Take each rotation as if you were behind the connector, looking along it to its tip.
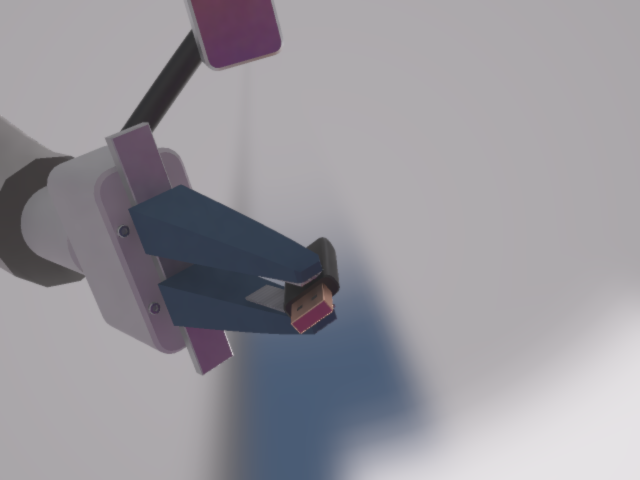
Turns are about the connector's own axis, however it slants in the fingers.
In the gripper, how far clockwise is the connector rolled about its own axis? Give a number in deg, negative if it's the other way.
23
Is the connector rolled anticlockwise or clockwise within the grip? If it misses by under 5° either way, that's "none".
clockwise
